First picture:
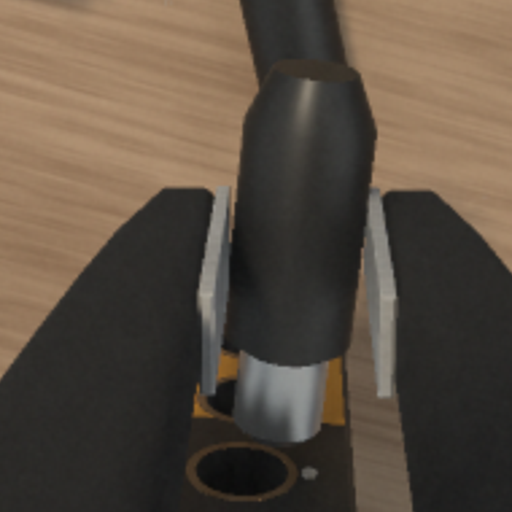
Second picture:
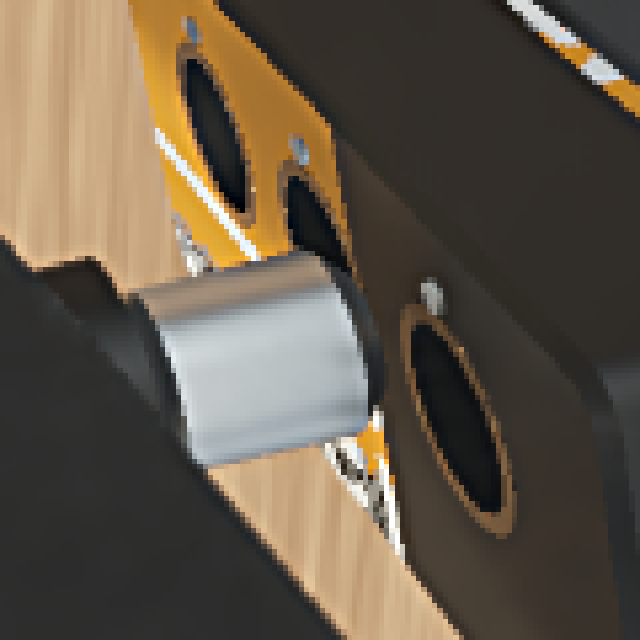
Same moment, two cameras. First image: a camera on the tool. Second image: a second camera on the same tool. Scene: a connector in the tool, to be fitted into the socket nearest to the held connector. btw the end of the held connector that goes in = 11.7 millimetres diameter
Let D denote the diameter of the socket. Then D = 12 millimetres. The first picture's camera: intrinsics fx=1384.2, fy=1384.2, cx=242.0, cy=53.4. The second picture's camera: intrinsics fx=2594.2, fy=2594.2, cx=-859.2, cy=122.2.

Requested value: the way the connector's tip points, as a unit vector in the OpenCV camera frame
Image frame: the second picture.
[0.96, -0.25, -0.13]

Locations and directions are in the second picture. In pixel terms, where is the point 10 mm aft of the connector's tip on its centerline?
(191, 373)

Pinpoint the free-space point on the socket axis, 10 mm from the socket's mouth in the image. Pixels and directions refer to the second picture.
(287, 464)

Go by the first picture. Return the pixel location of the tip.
(275, 431)

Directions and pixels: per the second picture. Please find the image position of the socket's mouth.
(456, 417)

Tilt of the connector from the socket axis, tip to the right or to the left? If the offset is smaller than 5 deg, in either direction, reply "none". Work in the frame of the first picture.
none

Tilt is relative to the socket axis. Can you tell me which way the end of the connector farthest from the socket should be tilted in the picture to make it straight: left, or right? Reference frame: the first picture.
Left

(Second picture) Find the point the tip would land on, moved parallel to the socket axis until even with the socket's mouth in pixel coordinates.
(411, 319)

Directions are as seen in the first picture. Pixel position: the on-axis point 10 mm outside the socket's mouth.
(244, 400)

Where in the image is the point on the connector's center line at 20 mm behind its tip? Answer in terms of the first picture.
(291, 291)

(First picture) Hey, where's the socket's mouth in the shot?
(241, 470)

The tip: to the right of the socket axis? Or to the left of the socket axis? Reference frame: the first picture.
right

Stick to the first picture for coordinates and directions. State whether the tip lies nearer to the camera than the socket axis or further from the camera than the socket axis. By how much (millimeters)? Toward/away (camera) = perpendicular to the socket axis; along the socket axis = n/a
4.9 mm further

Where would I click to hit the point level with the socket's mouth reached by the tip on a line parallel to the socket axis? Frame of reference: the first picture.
(274, 453)

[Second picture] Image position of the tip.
(357, 335)

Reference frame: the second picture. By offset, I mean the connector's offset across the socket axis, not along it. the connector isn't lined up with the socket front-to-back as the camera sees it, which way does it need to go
forward, toward the camera
